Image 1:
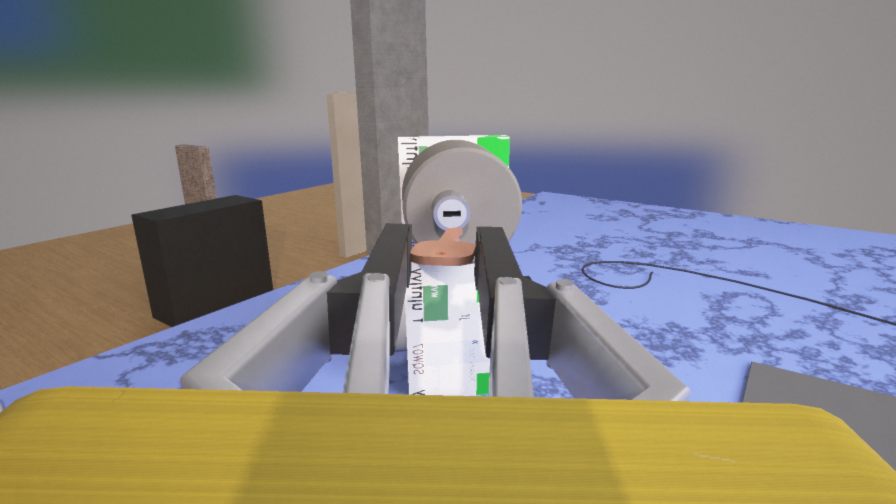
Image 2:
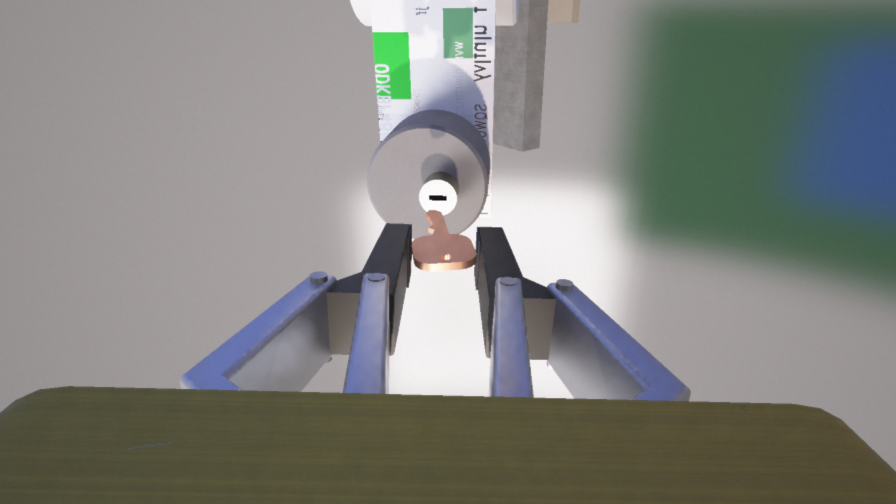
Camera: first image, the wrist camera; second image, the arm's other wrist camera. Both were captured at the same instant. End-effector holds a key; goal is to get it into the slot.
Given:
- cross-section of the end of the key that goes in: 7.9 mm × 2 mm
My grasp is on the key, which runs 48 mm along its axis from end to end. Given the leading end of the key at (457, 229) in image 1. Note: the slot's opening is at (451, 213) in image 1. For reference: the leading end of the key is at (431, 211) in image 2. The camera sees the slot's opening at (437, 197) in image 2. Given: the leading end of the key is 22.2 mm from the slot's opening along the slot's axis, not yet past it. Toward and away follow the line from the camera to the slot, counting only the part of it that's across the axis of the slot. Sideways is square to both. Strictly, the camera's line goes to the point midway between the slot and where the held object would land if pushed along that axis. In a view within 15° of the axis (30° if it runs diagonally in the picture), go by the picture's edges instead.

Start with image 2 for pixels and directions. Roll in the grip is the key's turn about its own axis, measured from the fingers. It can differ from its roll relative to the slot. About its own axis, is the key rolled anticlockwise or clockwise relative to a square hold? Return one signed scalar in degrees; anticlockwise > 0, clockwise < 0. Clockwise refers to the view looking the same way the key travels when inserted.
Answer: 2
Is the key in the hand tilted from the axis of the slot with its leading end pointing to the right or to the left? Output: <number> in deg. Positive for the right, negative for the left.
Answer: -14
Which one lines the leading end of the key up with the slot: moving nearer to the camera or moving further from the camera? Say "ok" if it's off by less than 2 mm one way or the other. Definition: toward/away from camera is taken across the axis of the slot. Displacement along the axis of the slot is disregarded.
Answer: ok
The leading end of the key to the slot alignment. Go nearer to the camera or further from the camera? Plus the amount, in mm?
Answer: further, 1.5 mm
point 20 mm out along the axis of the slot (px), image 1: (456, 224)
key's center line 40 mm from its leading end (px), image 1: (442, 255)
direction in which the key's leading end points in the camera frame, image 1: [0.13, -0.26, 0.96]
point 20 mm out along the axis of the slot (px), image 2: (432, 213)
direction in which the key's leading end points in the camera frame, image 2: [-0.16, -0.46, 0.87]
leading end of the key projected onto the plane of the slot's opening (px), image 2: (437, 194)
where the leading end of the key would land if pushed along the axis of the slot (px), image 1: (451, 217)
